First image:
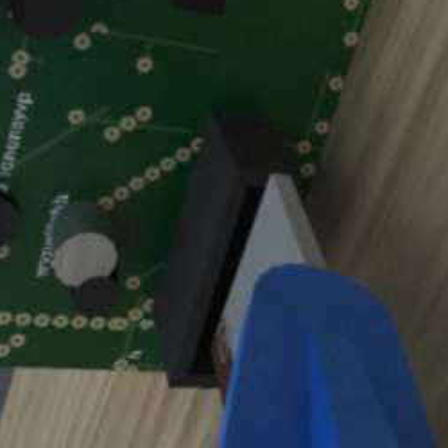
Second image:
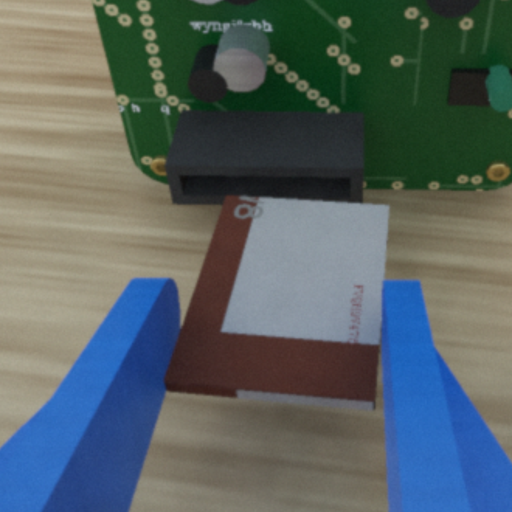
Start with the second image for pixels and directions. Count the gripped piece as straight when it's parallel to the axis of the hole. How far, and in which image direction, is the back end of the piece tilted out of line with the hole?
5° to the left
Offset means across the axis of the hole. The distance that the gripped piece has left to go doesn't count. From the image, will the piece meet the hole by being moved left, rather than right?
Yes
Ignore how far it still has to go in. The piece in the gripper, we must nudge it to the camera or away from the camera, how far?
Away from the camera, 3 mm.
